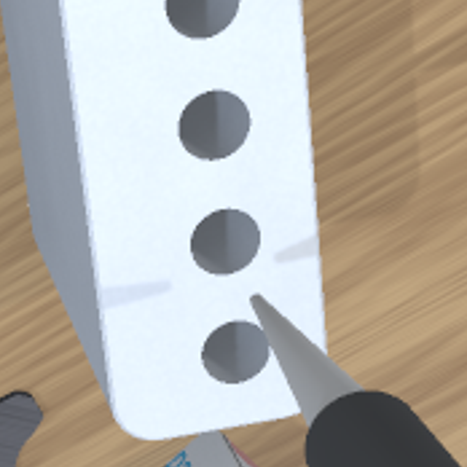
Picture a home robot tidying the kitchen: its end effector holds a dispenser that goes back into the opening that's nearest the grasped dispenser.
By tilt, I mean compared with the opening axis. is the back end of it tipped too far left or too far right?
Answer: left
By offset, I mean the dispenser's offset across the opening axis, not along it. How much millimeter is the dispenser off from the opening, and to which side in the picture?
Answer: 1 mm to the right
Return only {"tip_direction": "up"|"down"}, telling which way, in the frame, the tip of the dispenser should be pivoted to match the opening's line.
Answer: {"tip_direction": "up"}
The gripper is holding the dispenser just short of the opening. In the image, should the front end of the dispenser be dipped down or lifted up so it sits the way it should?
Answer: up
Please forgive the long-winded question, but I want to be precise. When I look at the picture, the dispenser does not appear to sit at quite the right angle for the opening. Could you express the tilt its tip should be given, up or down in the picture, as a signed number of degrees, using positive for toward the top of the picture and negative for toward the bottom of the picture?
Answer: +5°
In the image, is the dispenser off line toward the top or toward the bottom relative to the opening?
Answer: Toward the bottom
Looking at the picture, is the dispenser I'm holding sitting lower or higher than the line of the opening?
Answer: lower
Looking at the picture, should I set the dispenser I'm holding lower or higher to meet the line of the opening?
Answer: higher
